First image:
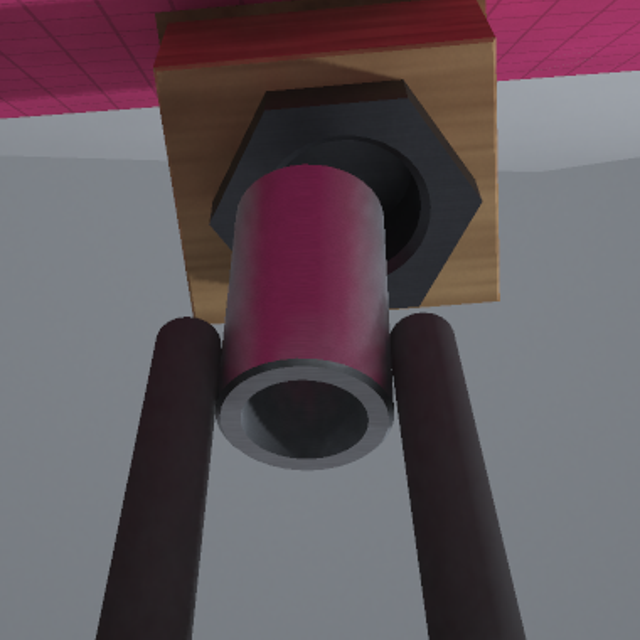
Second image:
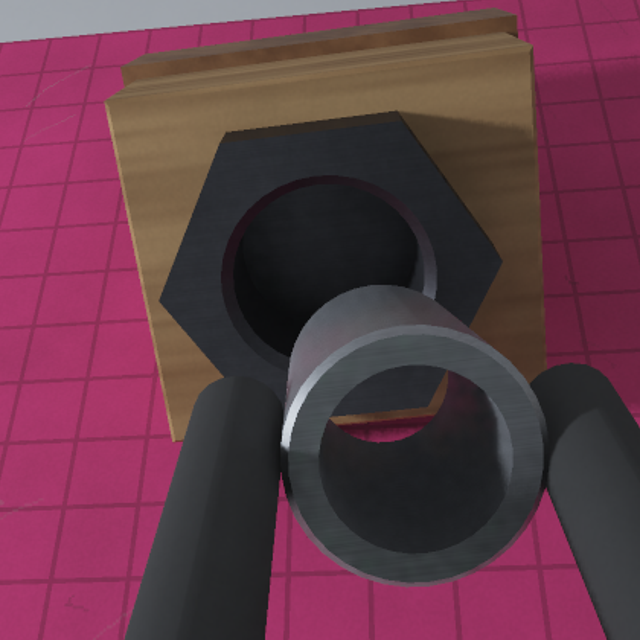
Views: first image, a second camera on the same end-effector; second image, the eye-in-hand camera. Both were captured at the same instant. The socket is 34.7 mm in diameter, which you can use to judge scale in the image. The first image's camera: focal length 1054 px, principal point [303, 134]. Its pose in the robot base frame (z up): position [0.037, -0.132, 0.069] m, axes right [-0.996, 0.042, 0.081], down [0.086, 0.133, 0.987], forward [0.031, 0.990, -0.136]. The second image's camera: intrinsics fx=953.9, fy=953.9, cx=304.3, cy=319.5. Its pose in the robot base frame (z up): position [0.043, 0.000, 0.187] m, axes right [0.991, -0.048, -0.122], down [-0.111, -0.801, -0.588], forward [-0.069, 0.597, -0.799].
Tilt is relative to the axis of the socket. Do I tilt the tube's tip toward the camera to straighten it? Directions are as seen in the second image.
Yes.
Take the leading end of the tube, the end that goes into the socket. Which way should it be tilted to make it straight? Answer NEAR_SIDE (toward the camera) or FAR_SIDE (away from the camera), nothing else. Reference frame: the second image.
NEAR_SIDE
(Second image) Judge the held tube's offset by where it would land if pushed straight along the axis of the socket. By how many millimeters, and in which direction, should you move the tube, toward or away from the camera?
9.9 mm toward the camera
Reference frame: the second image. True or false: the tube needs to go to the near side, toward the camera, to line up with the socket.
True
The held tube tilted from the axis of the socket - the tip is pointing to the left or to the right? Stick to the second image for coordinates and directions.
left
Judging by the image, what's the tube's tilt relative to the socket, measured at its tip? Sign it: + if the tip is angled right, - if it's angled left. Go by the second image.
-2°
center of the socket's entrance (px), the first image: [345, 213]
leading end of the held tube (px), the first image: [309, 221]
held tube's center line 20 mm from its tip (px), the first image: [307, 293]
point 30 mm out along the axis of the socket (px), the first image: [351, 285]
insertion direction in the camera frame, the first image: [-0.01, -0.42, 0.91]
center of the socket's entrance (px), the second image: [328, 281]
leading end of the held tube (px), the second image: [381, 377]
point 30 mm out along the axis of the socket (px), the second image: [328, 346]
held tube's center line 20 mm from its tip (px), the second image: [392, 404]
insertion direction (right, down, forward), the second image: [0.03, -0.36, 0.93]
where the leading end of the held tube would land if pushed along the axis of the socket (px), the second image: [375, 330]
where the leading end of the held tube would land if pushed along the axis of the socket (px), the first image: [308, 175]
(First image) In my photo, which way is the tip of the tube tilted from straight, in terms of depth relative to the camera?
Toward the camera
